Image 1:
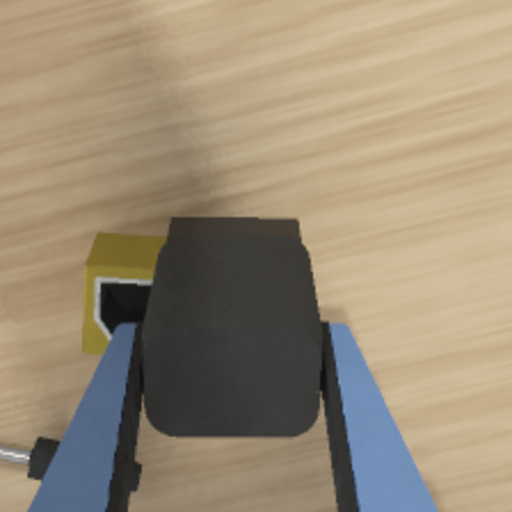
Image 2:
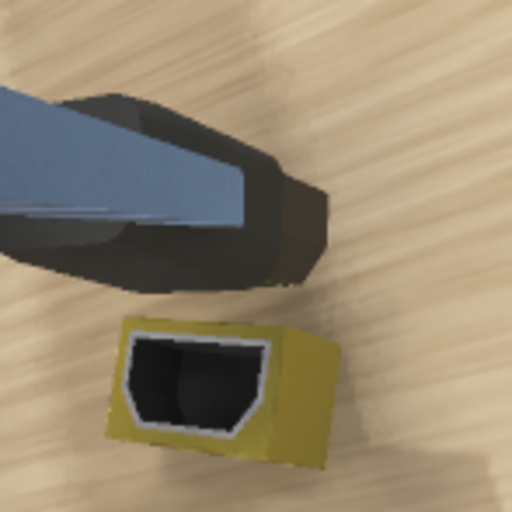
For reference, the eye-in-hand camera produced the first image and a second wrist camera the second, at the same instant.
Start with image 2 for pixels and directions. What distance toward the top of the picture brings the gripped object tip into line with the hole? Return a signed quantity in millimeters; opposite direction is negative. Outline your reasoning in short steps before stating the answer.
Tip at (253, 243), hole at (190, 383)
Gap along the axis ≈ 9.9 mm
Pushed straight in, it lands at (289, 258)
Its miss has a component of 149.4 px toward the top of the picture
Scale that way ≈ 6.6 px/mm
Offset = 149.4 / 6.6 = 22.6 mm
=> -22.6

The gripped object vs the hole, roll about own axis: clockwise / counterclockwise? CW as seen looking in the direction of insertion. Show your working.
Across its tip, its midline runs from (250, 287) to (256, 200)
Matched to the hole, that would run from (248, 287) to (259, 200)
So it's rolled about 4° counterclockwise
=> counterclockwise

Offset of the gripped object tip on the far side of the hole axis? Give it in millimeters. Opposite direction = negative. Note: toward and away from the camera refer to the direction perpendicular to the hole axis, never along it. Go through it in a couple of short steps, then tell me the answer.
Image 2: tip at (253, 243), hole at (190, 383)
Image 1: tip at (234, 248), hole at (158, 315)
Let g be the gap along the axis, d the offset away from image 2's camera, and s the offset downward in image 2
s ≈ -22.6 mm
In image 2 it looks -3.9 mm out along the axis: 0.58 g + 0.81 d + 0.08 s = -3.9
In image 1 it looks 12.1 mm across the axis (right is positive): -0.99 d - 0.11 s = 12.1
Solving: g = 10.0 mm, d = -9.7 mm
=> -9.7

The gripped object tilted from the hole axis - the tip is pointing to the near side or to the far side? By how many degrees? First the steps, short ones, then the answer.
If it were straight, the gripped object would be seen about 35° from end-on
It's seen about 35° from end-on
Its back end leans 35 - 35 = 0°
=> 0 degrees

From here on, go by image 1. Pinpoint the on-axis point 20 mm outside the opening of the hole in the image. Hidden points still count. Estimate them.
(149, 368)

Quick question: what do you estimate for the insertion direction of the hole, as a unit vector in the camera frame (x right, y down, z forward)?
[0.00, -0.20, 0.98]

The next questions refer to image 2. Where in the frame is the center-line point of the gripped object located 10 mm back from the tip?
(214, 230)

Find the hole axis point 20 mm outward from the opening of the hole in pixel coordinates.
(110, 364)

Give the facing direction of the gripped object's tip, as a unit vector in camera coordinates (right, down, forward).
[0.61, 0.13, 0.78]

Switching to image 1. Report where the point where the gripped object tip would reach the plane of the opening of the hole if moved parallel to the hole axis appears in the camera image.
(234, 227)

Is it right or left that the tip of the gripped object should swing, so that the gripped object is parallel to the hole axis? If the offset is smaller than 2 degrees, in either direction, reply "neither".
neither
